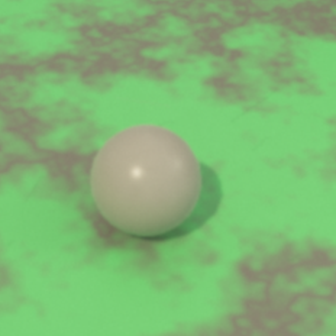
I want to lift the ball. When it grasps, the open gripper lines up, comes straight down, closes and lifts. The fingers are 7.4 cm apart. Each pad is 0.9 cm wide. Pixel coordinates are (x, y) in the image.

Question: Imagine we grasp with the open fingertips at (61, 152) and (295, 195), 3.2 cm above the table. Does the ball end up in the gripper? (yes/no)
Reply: no
